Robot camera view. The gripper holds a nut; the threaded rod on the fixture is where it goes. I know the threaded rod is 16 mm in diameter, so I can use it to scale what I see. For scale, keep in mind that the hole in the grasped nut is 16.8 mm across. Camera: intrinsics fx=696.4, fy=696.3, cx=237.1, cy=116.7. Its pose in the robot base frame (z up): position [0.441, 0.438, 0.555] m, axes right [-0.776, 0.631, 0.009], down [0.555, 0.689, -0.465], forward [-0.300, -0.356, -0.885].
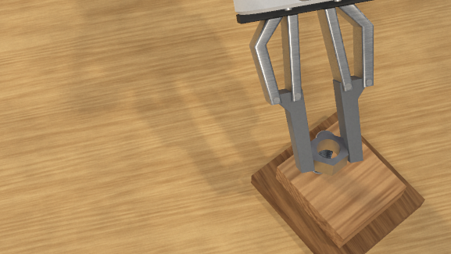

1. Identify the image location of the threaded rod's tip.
(325, 139)

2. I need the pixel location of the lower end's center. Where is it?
(327, 159)

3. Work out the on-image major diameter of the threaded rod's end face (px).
20 px

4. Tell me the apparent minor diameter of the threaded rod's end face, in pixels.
17 px

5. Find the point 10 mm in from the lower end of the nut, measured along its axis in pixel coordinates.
(328, 151)

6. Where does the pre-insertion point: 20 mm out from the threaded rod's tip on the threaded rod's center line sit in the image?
(329, 127)

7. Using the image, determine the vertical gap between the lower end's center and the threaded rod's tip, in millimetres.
4.0 mm

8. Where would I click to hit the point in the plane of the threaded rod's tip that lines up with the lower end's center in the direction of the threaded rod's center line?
(326, 161)

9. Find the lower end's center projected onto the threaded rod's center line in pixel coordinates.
(326, 136)

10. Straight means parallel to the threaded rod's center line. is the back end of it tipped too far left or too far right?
left

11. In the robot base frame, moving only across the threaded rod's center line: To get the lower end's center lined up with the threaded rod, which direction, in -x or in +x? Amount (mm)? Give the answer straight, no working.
-x, 12.1 mm

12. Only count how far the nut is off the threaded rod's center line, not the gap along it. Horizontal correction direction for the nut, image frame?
left

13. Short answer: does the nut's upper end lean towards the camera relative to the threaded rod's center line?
No

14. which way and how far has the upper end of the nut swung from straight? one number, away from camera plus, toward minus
+8°

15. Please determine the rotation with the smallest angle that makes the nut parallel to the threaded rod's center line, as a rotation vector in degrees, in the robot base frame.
[-8, 4, 0]

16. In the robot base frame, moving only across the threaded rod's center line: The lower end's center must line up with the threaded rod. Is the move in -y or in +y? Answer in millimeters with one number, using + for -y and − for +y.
13.6

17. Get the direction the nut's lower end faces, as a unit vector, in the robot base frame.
[0.07, 0.15, -0.99]

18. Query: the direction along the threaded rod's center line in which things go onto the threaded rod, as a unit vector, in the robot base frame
[0.00, 0.00, -1.00]

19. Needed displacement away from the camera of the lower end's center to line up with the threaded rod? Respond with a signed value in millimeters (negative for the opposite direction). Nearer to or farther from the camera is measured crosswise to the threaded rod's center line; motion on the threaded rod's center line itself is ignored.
17.6
